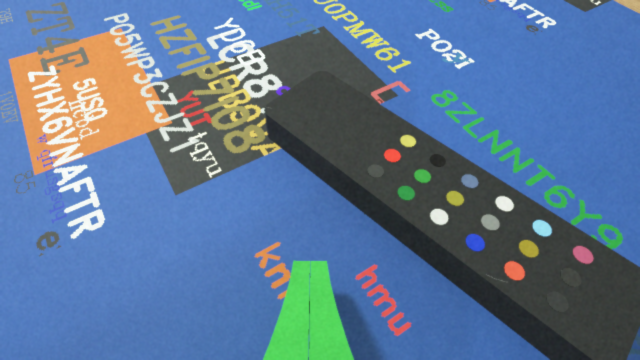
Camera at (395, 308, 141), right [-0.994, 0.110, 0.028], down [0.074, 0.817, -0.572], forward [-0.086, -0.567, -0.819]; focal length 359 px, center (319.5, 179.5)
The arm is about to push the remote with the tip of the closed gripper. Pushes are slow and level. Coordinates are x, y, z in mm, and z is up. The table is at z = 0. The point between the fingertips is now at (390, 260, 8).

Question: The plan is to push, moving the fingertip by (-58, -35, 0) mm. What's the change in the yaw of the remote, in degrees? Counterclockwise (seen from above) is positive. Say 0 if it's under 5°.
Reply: 0

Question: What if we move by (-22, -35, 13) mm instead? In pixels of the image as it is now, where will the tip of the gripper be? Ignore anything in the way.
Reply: (355, 178)

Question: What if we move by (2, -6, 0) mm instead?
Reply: (302, 262)

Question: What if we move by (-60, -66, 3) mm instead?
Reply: (418, 132)

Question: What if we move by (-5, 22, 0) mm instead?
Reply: (331, 337)

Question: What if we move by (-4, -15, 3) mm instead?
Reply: (315, 237)
